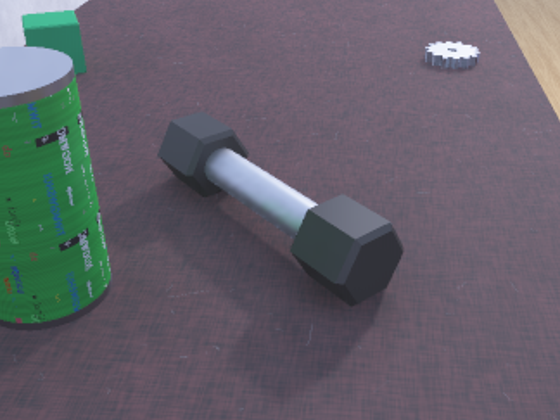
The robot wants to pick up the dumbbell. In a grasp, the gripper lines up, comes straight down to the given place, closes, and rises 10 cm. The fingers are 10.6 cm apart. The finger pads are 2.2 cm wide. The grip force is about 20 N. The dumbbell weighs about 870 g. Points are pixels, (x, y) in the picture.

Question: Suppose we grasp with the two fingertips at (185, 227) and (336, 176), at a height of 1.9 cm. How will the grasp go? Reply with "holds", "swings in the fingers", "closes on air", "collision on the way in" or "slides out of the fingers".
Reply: holds
